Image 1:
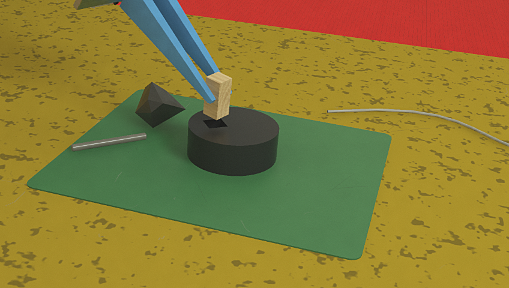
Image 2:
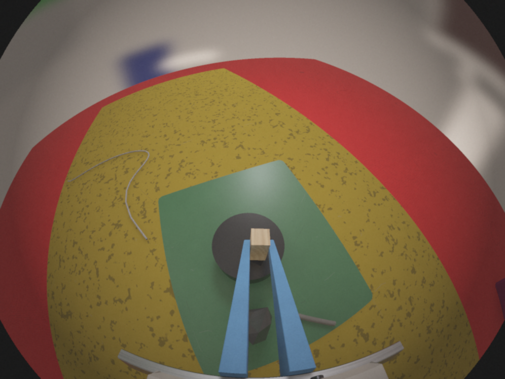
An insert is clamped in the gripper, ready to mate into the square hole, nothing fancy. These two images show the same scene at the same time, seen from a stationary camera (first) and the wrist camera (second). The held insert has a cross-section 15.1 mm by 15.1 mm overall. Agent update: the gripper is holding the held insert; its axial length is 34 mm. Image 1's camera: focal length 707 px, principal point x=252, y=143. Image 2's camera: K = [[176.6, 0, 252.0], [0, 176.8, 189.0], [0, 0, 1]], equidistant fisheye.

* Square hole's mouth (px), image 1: x=215, y=123
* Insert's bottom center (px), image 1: x=215, y=113
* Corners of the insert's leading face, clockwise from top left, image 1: x=203, y=113, x=215, y=107, x=228, y=114, x=216, y=120
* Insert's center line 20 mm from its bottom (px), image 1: x=217, y=92
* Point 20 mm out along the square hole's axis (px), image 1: x=216, y=101
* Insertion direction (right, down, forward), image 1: [-0.07, 0.89, 0.44]
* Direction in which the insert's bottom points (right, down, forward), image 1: [-0.11, 0.84, 0.53]
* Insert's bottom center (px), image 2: x=257, y=253
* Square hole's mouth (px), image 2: x=257, y=255
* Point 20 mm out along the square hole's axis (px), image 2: x=257, y=249
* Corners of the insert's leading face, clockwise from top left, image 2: x=249, y=245, x=264, y=246, x=265, y=260, x=249, y=260
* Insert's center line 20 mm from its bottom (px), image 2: x=259, y=244
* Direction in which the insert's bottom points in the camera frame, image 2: [-0.06, 0.69, 0.72]
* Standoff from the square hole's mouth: 8.9 mm
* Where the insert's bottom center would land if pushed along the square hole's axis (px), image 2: x=256, y=255
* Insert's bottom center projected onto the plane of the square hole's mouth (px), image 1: x=215, y=123
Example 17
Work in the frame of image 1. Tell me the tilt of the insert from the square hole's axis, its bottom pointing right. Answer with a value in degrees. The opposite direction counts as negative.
-2
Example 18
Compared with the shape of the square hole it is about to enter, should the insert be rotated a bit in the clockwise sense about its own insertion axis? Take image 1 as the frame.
Yes
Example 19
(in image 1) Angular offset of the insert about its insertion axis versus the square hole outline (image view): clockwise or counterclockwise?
counterclockwise
